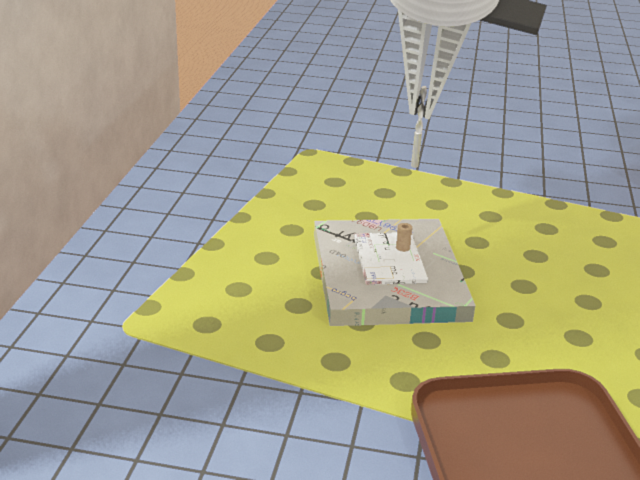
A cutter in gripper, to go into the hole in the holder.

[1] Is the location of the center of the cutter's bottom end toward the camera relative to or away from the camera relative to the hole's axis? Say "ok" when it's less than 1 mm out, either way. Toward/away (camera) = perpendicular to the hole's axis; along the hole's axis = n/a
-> away
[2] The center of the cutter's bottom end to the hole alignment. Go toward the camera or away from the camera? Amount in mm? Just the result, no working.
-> toward, 5.9 mm
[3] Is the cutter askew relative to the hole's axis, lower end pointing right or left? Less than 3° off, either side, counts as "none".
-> none
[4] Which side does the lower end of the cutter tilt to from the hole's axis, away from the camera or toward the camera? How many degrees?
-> away, 3°
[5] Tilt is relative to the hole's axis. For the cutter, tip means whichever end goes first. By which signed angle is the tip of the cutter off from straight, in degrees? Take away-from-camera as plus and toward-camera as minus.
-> +3°
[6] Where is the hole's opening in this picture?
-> (405, 226)
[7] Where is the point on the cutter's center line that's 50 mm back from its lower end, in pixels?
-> (421, 104)
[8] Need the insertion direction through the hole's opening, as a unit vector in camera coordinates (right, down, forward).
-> [-0.04, 0.86, 0.51]
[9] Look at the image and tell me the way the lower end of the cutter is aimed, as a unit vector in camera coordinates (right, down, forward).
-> [-0.04, 0.83, 0.56]
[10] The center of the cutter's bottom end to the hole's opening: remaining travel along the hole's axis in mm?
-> 47.5 mm
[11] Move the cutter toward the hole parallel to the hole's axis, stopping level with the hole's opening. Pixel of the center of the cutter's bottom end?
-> (408, 222)
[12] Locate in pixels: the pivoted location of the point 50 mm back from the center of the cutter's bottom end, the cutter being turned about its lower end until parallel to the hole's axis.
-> (420, 102)
